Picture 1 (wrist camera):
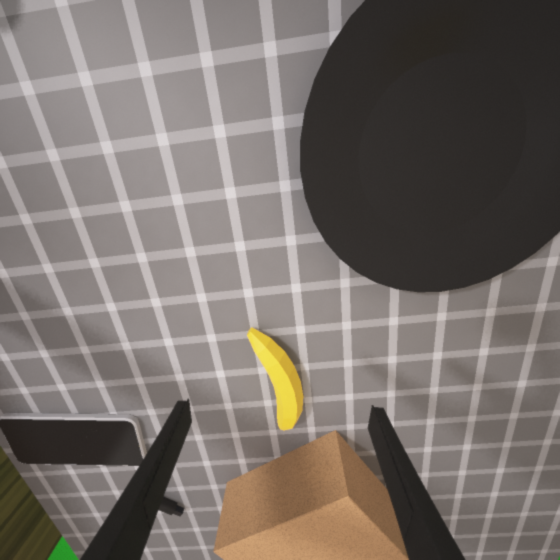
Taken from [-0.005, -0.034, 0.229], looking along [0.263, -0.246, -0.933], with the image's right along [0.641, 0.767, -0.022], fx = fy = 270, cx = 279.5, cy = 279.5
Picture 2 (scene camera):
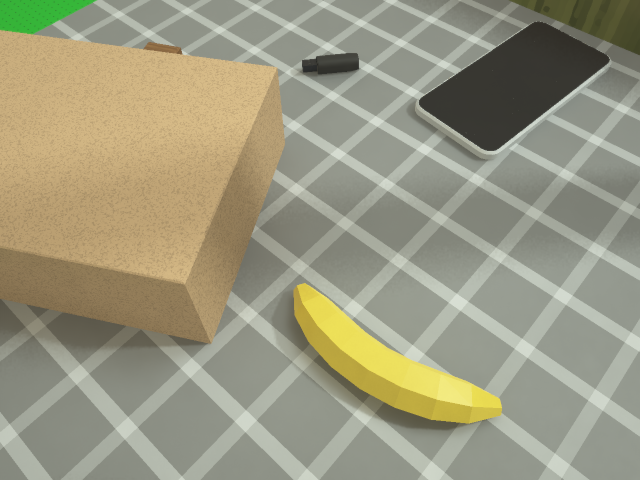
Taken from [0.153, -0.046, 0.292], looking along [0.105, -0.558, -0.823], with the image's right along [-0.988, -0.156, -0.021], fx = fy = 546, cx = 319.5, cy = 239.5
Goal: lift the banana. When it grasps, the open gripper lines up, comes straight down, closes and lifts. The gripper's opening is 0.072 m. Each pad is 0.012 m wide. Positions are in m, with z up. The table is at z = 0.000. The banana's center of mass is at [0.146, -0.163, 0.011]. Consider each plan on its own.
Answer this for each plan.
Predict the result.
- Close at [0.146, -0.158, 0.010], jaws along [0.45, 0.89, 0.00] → It's held firmly, and lifts cleanly.
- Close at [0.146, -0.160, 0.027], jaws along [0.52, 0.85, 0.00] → The fingers miss it, and close on air.
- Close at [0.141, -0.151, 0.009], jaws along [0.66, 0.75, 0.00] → It's held firmly, and lifts cleanly.
